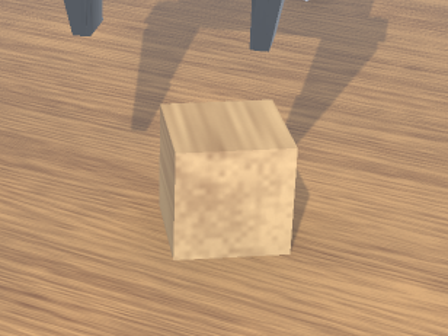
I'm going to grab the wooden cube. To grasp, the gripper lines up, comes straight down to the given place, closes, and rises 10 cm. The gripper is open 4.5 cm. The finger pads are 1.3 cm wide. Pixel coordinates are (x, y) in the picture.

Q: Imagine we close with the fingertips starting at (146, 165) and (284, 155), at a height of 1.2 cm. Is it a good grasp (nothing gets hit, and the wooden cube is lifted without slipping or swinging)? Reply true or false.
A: true
